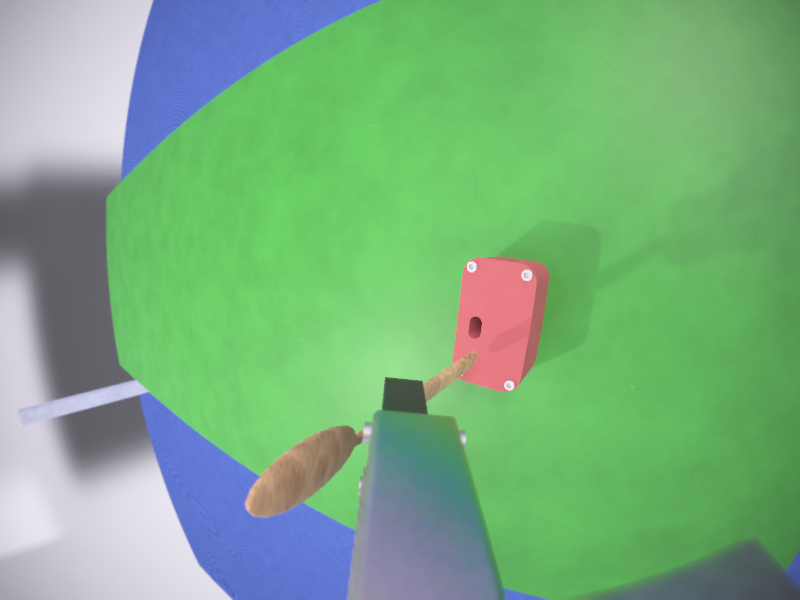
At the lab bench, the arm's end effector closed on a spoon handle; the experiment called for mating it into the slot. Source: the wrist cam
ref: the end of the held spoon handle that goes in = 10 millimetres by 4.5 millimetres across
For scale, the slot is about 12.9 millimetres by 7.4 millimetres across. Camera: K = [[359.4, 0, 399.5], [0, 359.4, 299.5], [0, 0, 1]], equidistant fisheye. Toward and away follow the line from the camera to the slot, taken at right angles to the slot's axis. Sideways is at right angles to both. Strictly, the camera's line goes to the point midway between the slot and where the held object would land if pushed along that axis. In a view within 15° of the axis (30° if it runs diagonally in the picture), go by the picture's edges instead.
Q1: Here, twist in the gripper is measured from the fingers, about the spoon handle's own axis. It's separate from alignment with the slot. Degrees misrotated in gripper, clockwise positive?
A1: +10°

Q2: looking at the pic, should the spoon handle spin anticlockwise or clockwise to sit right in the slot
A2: anticlockwise

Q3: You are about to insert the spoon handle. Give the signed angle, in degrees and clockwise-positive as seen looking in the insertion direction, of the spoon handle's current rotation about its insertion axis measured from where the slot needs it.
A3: +13°

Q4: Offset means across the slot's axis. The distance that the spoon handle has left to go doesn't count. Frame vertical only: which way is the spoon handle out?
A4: Toward the bottom

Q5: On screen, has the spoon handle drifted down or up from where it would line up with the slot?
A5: Down

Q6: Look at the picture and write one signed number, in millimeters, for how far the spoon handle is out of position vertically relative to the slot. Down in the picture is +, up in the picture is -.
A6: +13.5 mm
